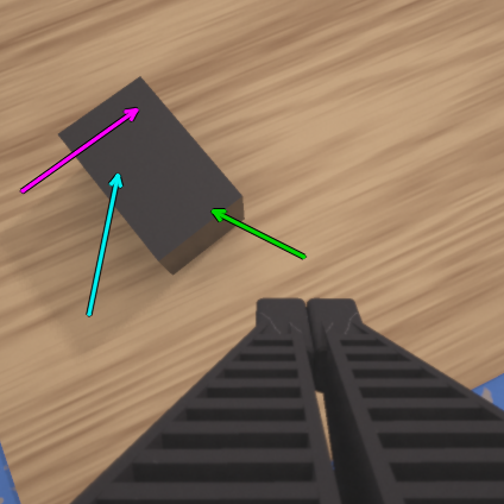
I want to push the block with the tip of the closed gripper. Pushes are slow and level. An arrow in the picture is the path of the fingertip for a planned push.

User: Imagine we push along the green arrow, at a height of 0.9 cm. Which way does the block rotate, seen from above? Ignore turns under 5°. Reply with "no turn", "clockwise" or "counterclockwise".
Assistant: no turn
